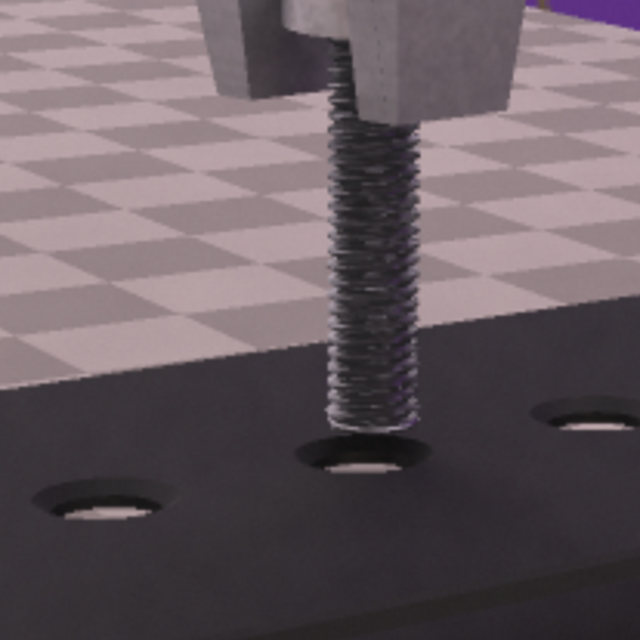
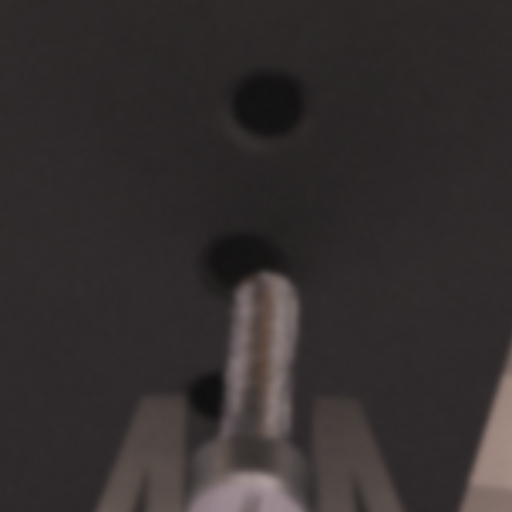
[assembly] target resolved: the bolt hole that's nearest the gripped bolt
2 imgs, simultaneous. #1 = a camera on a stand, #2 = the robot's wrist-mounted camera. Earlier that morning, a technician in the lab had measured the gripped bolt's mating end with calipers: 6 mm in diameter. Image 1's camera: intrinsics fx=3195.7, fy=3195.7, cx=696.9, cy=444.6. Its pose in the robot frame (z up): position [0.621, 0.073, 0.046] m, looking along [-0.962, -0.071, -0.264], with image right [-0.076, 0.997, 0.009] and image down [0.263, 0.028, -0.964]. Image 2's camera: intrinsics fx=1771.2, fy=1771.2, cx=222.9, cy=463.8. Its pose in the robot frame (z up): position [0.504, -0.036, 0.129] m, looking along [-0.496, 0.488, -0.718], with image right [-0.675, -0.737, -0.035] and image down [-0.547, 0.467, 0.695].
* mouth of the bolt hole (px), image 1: (363, 453)
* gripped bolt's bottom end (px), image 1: (372, 423)
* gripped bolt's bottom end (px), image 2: (266, 296)
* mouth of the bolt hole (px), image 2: (242, 268)
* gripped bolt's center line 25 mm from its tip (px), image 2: (251, 475)
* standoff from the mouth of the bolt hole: 1.0 mm
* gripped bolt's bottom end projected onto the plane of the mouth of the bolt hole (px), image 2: (266, 290)
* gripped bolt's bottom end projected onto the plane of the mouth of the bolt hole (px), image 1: (372, 438)
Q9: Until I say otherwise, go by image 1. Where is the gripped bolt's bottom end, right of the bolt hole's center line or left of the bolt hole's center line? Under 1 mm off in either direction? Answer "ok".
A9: ok
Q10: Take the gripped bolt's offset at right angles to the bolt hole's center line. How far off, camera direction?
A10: 3.5 mm too far from the camera.
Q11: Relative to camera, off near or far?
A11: Far
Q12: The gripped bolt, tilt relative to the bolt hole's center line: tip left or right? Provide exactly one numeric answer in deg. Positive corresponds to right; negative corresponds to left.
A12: -1.3
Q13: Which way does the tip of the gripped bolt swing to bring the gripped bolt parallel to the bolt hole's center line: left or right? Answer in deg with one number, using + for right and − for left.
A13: 1.3
